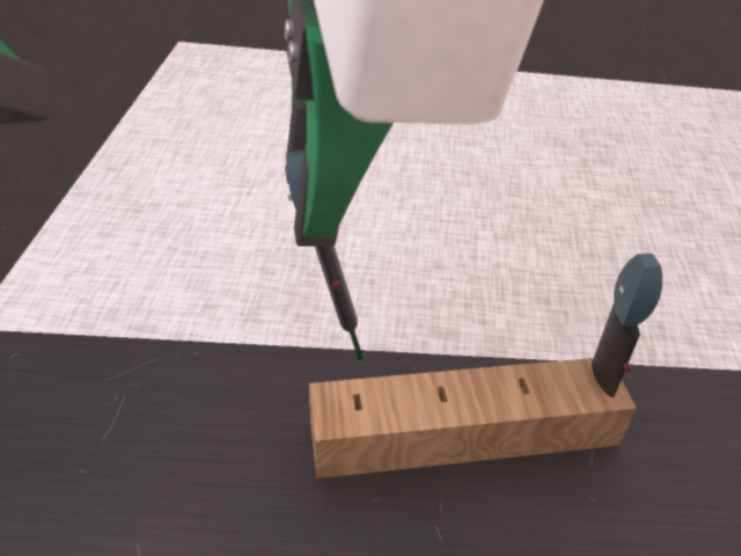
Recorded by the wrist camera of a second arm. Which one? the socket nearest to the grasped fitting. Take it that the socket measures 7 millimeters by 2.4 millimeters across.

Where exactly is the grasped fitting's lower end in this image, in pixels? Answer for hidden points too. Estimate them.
(359, 355)
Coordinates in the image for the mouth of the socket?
(357, 401)
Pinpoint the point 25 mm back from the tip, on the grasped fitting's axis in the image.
(338, 289)
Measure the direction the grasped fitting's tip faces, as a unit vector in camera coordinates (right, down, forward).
[0.26, 0.88, 0.40]
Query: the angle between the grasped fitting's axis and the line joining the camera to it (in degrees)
60.5
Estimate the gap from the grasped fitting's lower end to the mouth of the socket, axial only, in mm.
20.0
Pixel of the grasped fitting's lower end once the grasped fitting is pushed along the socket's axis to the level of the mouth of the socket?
(358, 394)
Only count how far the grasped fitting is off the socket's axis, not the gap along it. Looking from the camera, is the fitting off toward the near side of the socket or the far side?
Far side
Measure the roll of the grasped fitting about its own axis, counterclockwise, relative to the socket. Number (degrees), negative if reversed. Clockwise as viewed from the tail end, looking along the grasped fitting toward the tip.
2.6
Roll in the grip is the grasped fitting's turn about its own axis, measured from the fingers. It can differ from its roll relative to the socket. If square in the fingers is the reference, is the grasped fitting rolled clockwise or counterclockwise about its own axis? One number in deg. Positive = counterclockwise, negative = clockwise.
5.6
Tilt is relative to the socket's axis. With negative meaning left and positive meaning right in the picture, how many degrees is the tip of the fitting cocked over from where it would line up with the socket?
17.8°
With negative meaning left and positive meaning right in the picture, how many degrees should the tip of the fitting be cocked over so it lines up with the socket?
-17.8°
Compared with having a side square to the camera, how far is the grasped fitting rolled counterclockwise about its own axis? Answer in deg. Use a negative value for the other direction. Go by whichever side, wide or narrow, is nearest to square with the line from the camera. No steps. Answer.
-1.0
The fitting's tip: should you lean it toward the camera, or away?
away
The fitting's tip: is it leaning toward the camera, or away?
toward
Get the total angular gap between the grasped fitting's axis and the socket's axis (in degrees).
24.5
